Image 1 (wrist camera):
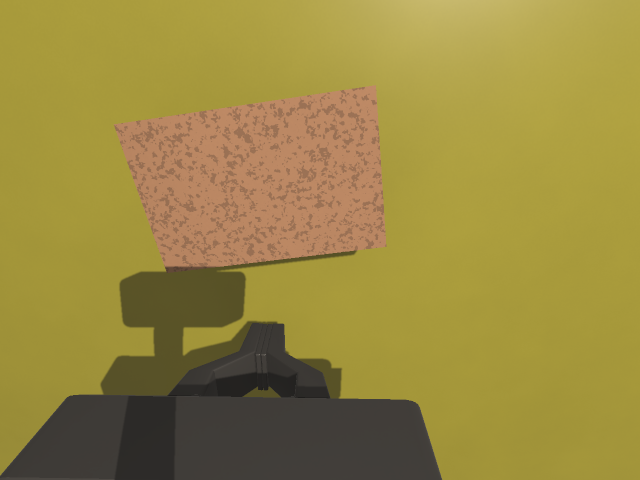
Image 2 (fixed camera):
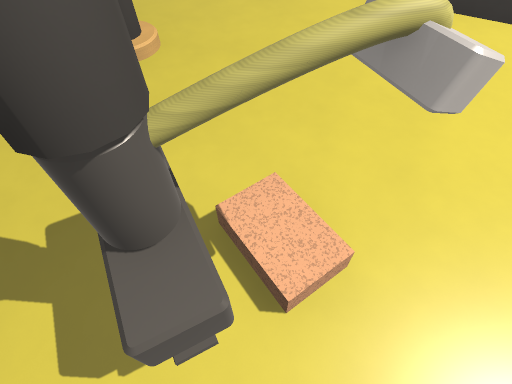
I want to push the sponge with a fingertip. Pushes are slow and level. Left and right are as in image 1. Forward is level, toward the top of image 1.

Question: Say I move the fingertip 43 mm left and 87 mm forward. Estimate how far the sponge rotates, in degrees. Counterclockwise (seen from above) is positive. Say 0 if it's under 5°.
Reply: -43

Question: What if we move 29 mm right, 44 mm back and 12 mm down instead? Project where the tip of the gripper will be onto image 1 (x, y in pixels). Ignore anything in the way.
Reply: [324, 386]

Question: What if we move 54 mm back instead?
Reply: [274, 414]
